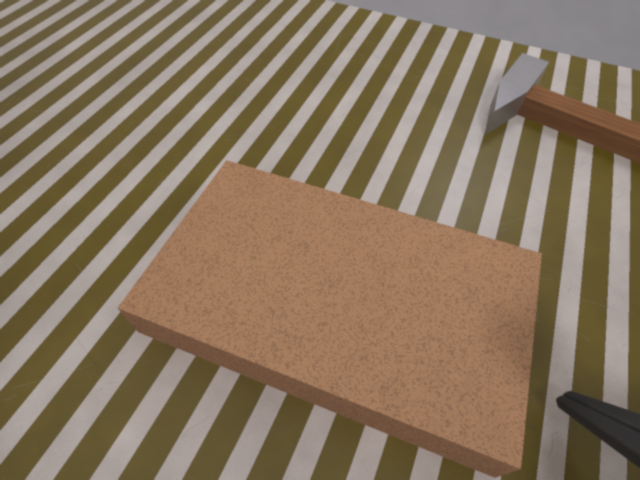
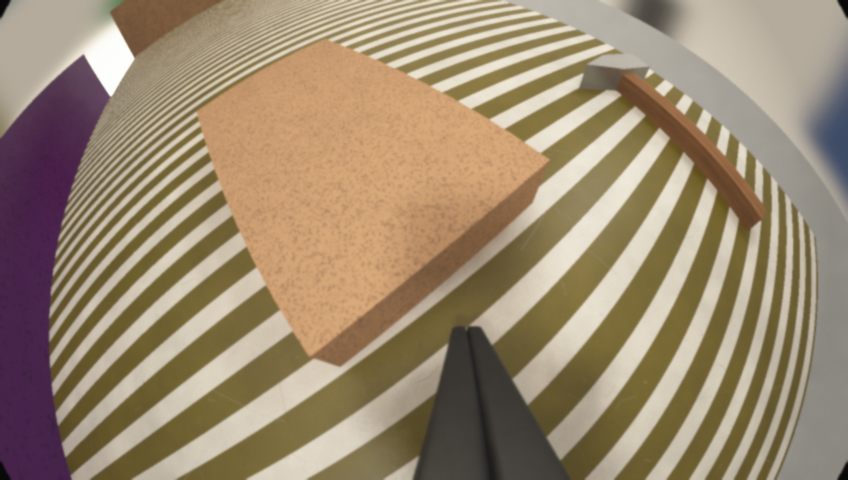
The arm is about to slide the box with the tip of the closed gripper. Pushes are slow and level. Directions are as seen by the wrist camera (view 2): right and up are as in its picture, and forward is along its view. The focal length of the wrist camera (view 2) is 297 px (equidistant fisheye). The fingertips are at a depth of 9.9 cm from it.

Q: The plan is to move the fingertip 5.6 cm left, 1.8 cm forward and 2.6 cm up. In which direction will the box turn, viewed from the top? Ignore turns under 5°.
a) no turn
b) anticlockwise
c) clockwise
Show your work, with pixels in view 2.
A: The push goes from (466, 331) to (321, 252).
In view 2, it goes mostly left.
The center of mass is at (321, 137).
The push's line passes below the center of mass.
Pushing left, below the center of mass, turns it clockwise.
Answer: c

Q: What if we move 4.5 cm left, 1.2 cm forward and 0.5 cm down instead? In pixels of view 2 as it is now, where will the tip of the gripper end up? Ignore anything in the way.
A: (346, 333)

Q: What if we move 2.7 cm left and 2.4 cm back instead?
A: (378, 357)
